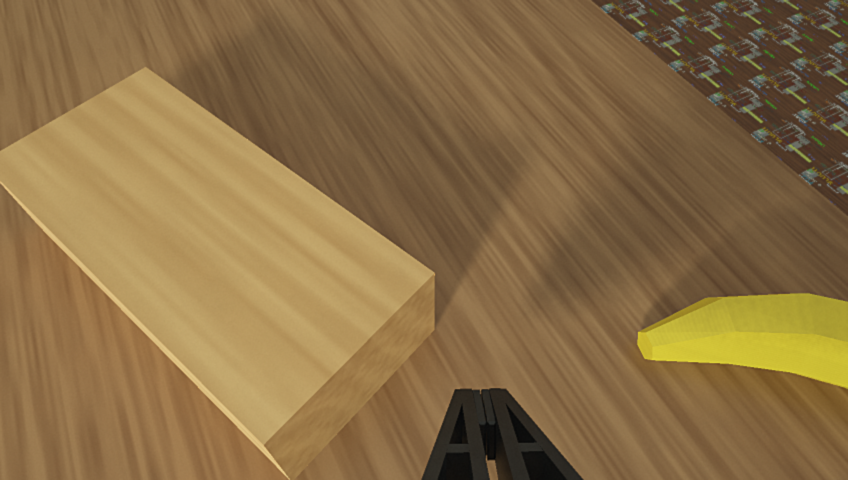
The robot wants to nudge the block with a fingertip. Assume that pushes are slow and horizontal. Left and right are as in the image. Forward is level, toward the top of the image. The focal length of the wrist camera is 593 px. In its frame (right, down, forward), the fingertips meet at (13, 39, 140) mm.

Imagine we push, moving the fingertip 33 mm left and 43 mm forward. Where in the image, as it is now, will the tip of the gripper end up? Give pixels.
(353, 255)

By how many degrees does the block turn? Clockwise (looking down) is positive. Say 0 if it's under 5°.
-10

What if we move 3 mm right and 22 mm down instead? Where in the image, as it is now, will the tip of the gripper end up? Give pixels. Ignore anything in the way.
(488, 436)

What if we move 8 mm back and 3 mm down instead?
(481, 443)
